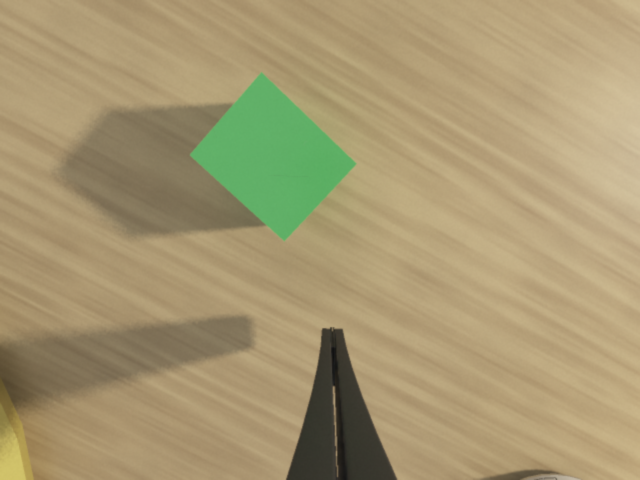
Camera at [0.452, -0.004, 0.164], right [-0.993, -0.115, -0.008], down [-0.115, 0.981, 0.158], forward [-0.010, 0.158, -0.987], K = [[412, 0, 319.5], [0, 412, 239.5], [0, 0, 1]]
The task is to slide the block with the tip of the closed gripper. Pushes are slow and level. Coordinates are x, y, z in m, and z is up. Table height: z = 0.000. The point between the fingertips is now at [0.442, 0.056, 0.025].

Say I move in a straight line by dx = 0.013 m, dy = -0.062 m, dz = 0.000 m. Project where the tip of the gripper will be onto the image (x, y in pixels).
[313, 166]

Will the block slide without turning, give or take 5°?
No.

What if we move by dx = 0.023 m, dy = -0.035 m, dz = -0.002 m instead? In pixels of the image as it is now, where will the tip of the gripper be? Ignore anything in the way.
[279, 239]

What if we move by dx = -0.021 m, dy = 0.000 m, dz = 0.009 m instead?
[395, 363]
